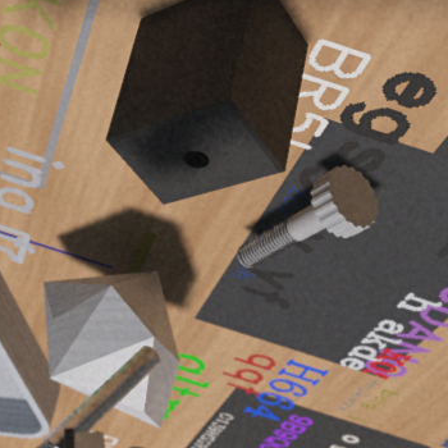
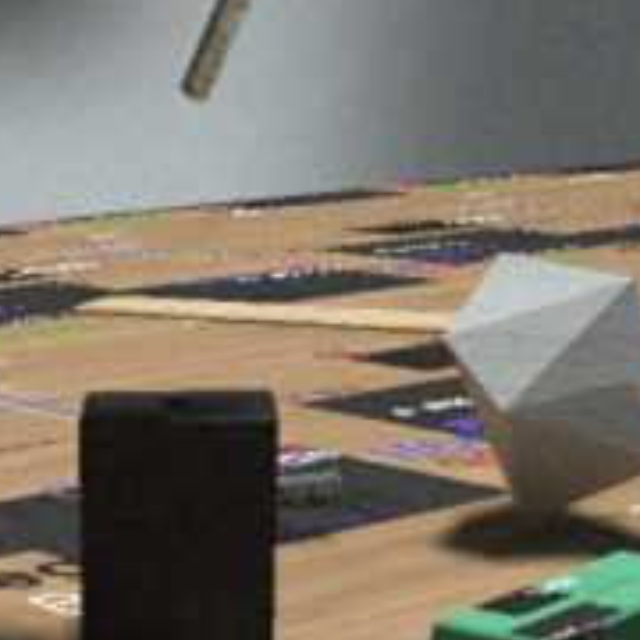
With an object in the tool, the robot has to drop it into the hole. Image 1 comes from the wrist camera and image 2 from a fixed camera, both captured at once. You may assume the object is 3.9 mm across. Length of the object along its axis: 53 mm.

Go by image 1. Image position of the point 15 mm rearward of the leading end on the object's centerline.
(90, 412)
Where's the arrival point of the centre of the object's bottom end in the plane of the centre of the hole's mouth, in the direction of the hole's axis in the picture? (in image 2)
(190, 397)
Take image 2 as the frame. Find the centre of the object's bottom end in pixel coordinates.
(193, 95)
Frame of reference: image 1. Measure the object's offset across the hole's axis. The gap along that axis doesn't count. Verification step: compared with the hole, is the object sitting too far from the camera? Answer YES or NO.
YES
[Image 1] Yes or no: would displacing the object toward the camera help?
Yes
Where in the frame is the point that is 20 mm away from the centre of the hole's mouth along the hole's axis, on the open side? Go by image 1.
(174, 250)
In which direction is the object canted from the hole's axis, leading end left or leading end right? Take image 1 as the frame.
right
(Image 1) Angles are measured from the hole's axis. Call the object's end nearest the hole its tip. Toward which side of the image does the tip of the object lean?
Right
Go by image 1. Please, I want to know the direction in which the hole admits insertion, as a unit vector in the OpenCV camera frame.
[0.25, -0.86, 0.45]
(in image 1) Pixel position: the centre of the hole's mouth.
(196, 159)
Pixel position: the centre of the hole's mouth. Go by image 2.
(176, 401)
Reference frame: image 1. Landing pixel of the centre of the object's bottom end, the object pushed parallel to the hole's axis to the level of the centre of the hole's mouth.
(195, 172)
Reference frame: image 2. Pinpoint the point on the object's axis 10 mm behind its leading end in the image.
(225, 21)
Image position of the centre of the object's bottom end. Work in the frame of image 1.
(153, 353)
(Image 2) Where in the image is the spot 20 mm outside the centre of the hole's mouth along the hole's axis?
(177, 245)
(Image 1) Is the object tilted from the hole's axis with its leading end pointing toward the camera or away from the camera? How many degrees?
0 deg
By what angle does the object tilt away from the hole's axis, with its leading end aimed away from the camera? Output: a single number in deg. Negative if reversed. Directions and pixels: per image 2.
+20
